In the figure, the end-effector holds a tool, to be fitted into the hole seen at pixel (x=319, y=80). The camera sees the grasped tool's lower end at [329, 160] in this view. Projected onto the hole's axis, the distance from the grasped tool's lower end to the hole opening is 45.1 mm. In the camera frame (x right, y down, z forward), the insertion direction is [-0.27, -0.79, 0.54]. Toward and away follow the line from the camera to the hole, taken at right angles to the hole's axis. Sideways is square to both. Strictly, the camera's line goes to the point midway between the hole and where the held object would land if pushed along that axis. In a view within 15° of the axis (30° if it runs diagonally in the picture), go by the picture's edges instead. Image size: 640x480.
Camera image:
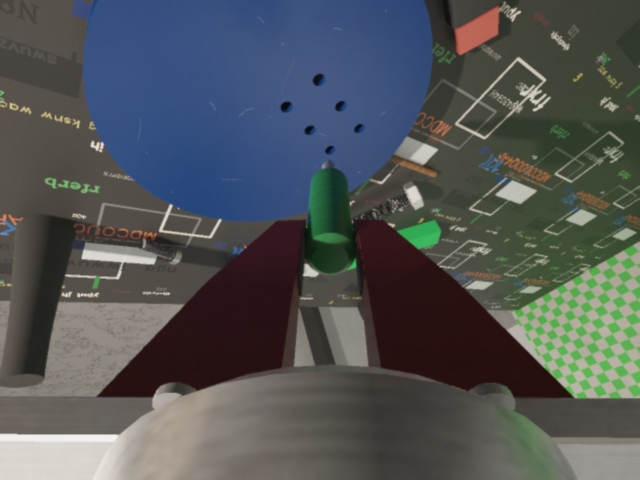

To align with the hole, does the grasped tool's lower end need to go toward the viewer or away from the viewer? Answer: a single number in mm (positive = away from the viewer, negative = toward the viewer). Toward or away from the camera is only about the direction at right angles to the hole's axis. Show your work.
Tip at [329, 160], hole at [319, 80]
Gap along the axis ≈ 45.1 mm
Pushed straight in, it lands at [302, 97]
Its miss has a component of 8.2 px away from the viewer
Scale that way ≈ 1.81 px/mm
Offset = 8.2 / 1.81 = 4.5 mm
Final answer: -4.5

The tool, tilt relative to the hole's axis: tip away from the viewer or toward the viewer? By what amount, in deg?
28° away

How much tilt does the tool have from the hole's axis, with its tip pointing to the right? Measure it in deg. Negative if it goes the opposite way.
6

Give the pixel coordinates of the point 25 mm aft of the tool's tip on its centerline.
[329, 184]

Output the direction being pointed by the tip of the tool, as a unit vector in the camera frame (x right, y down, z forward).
[0.02, -0.54, 0.84]

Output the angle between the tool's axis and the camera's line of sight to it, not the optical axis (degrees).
20
